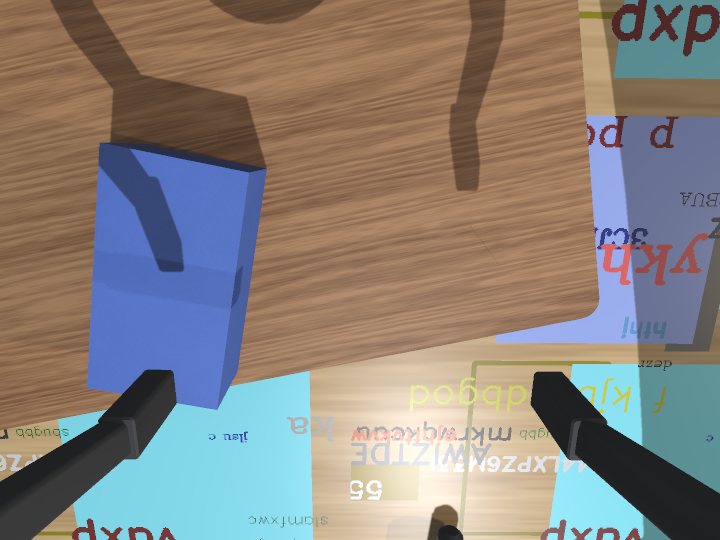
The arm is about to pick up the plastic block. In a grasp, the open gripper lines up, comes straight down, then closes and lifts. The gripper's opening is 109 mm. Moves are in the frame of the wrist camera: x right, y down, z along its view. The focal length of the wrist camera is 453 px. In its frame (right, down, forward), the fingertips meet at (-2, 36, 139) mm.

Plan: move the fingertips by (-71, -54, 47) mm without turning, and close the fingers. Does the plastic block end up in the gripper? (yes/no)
yes

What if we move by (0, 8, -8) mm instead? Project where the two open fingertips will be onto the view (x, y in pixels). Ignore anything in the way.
(164, 422) and (542, 423)

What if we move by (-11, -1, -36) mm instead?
(60, 422) and (542, 424)
